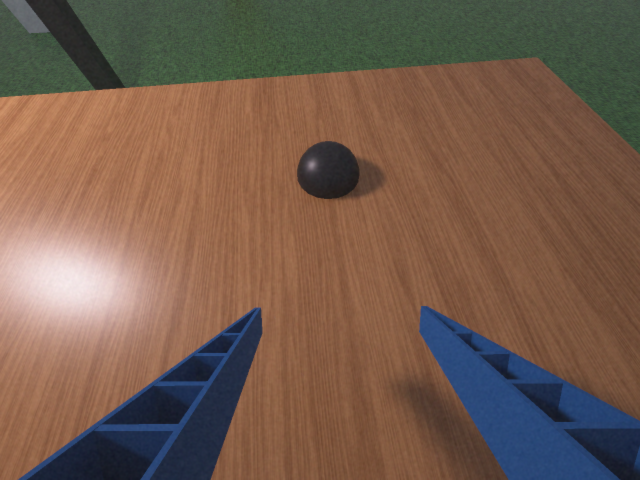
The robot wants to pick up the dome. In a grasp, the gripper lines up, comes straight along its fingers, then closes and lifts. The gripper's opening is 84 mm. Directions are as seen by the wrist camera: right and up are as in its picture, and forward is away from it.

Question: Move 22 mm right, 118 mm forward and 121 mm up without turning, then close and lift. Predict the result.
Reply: A finger hits the dome on the way in.

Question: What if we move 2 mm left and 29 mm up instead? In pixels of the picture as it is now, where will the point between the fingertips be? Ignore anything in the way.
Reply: (336, 265)

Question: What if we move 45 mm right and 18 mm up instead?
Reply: (424, 286)

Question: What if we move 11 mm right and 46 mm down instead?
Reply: (361, 406)
